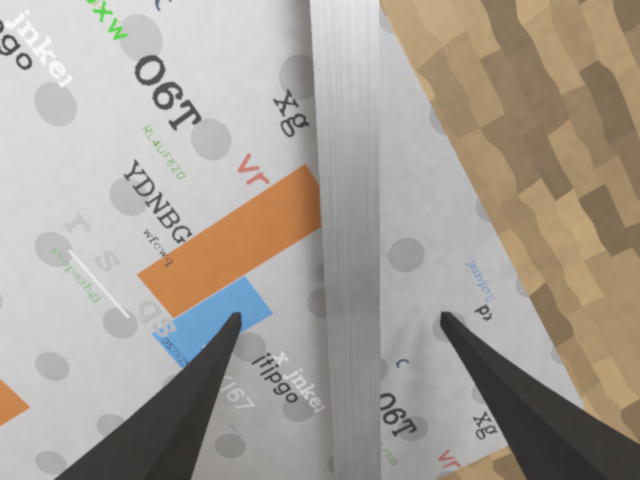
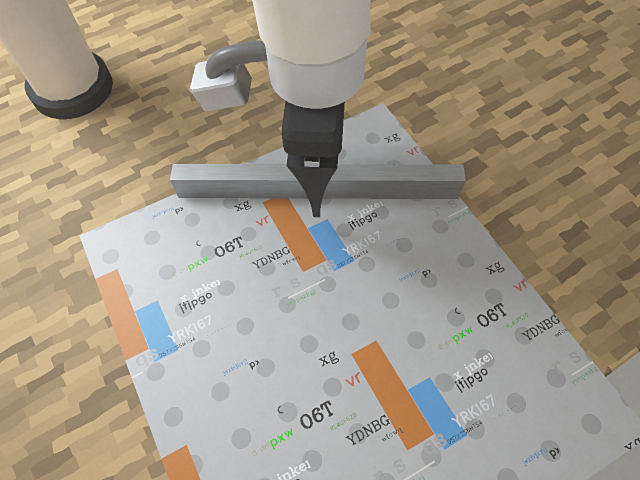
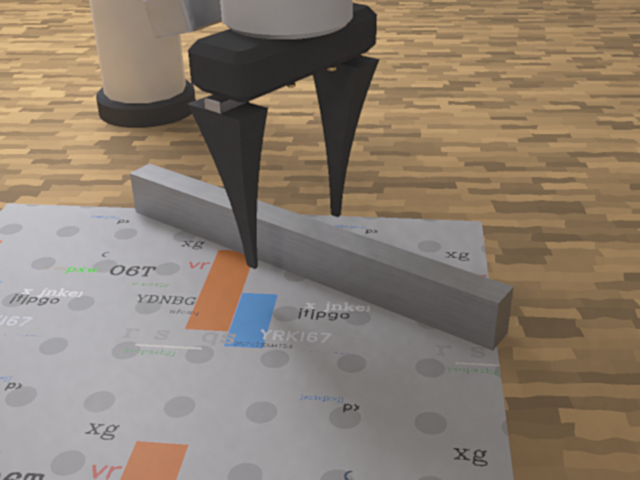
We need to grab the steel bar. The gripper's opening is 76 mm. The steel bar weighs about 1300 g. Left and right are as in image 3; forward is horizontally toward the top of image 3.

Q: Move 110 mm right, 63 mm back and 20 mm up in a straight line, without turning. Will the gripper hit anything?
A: No
